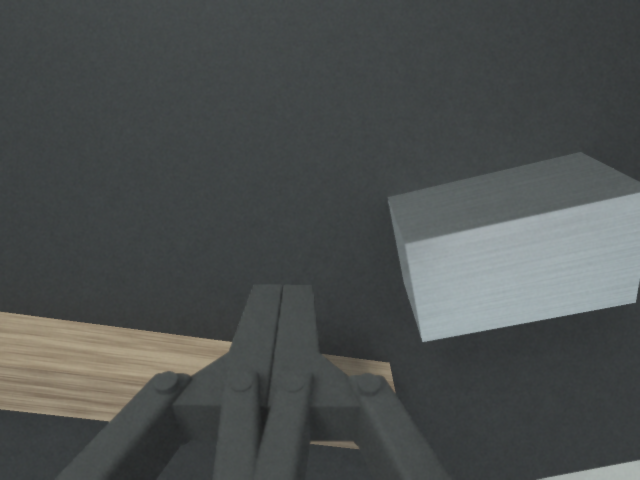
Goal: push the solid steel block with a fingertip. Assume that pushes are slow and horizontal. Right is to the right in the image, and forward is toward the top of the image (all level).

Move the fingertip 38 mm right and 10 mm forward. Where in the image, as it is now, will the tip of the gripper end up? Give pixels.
(419, 270)

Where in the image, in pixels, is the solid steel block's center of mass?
(502, 246)

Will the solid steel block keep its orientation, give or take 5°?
Yes.

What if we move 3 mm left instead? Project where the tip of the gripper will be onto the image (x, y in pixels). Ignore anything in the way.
(272, 300)

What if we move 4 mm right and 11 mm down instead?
(299, 278)
